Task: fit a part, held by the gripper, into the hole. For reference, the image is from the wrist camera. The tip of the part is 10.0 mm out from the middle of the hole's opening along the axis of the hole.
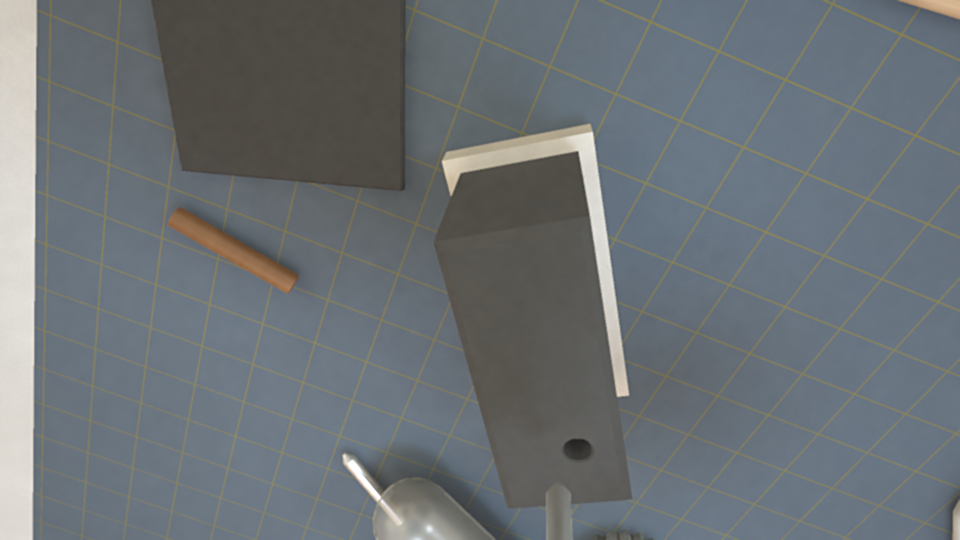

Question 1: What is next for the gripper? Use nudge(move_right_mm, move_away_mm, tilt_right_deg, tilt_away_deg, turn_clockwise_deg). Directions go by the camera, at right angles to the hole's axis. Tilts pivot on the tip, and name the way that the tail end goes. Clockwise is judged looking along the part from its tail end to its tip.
nudge(3.8, 2.0, 0, 1, 0)
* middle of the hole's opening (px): (577, 450)
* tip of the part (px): (558, 483)
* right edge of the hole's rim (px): (592, 450)
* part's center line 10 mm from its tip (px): (559, 531)
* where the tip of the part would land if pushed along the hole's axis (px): (557, 442)
